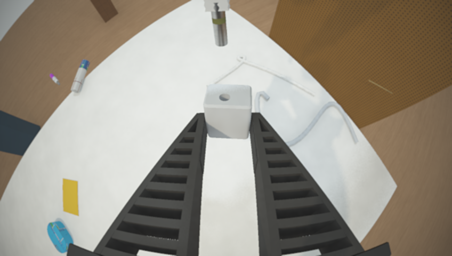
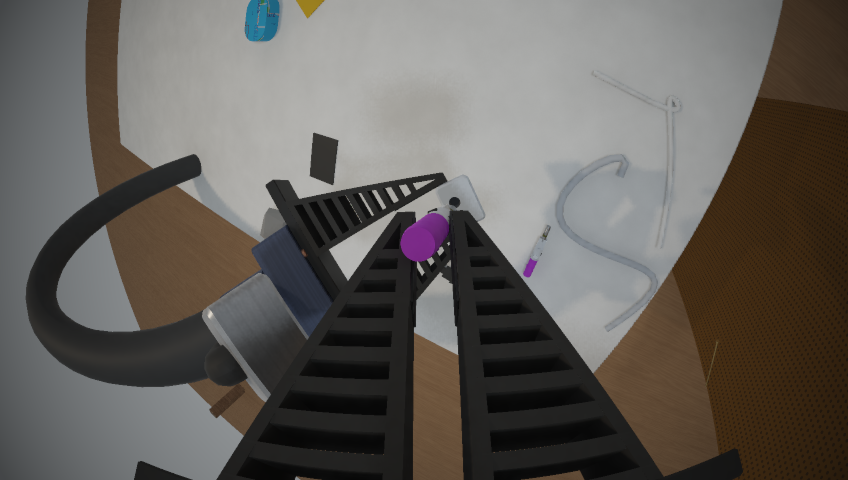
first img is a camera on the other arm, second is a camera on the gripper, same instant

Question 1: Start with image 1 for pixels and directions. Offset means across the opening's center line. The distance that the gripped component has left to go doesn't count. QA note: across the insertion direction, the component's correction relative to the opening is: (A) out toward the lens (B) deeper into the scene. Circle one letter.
B
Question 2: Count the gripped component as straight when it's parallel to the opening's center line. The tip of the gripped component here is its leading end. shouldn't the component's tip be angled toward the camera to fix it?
yes
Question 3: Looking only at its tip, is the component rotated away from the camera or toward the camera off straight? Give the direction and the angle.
Away from the camera, 6°
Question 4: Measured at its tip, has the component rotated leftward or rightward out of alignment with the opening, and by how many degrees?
Rightward, 3°
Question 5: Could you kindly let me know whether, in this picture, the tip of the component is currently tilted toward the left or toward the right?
The tip is tilted toward the right.
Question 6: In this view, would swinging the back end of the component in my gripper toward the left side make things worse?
Yes
